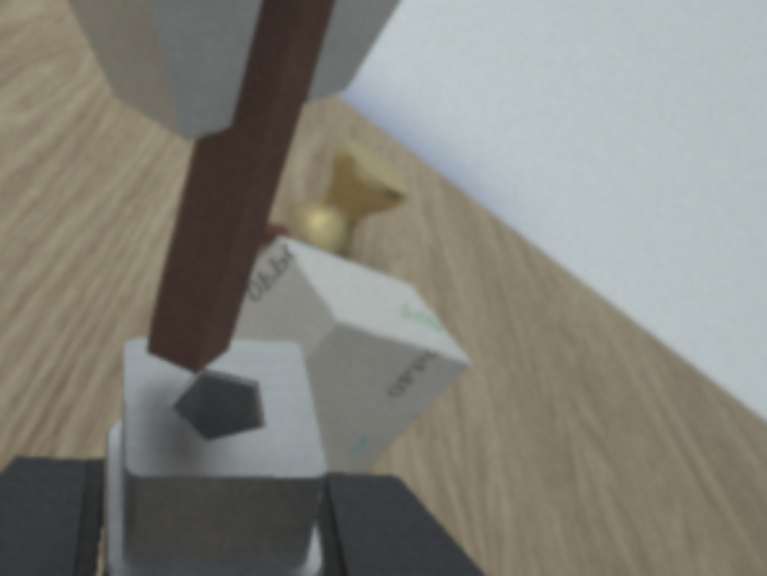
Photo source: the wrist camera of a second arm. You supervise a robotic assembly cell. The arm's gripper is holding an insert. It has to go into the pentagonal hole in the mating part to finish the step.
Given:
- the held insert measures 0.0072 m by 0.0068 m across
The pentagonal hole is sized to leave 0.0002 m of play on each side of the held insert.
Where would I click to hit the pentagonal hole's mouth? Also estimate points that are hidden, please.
(219, 403)
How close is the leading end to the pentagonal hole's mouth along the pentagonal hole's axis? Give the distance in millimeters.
4.7 mm
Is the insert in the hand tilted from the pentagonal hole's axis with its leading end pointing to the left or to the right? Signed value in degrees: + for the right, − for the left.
-8
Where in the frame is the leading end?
(184, 341)
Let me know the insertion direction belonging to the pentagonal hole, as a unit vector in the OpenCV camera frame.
[-0.04, 0.84, 0.55]
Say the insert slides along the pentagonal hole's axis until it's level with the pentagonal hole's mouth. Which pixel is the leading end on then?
(180, 382)
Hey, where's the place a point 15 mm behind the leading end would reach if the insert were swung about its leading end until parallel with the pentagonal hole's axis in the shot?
(196, 193)
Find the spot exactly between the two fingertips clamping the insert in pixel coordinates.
(233, 104)
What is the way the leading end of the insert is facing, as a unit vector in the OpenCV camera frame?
[-0.18, 0.82, 0.54]
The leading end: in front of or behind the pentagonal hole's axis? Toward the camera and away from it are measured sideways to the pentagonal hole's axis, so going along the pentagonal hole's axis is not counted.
behind
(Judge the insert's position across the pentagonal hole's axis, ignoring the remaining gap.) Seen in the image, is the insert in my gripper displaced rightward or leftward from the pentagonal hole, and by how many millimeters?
Leftward, 3.4 mm
